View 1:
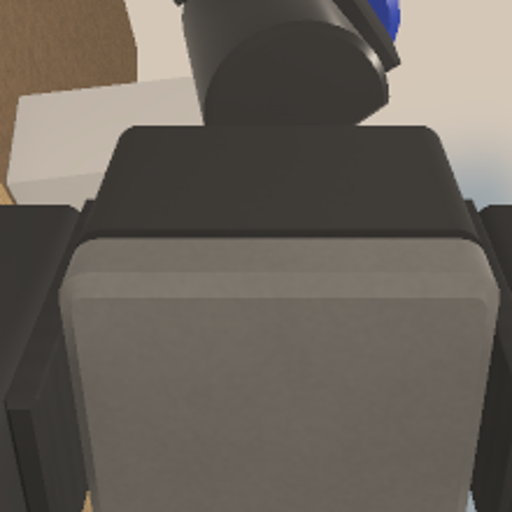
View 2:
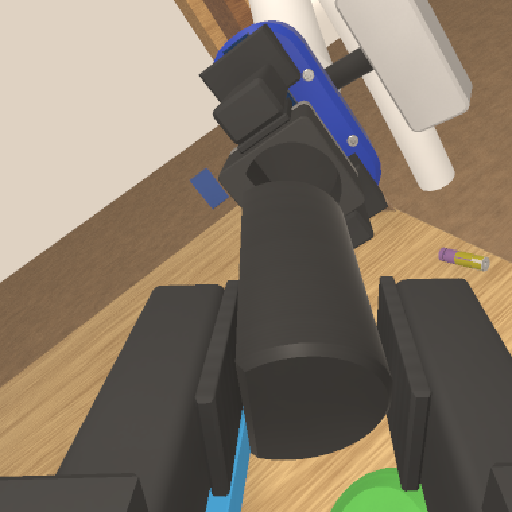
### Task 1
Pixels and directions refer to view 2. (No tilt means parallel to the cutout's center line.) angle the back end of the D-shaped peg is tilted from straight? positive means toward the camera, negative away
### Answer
-9°
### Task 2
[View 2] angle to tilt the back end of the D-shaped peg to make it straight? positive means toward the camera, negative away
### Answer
+9°
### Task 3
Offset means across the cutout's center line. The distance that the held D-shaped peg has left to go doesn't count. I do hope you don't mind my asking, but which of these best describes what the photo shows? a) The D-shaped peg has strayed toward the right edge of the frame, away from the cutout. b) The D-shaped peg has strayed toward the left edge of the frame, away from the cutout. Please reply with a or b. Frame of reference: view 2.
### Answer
b
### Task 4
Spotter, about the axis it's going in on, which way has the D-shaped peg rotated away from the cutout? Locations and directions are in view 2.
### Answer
Clockwise
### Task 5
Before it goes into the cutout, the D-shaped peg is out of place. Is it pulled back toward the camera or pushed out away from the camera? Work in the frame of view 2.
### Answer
Pulled back
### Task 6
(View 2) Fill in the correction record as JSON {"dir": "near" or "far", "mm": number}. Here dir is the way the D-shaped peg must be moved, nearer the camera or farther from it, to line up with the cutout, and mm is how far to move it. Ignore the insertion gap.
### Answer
{"dir": "far", "mm": 3}
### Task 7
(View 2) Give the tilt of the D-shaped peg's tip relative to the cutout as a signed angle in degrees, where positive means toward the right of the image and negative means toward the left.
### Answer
-6°
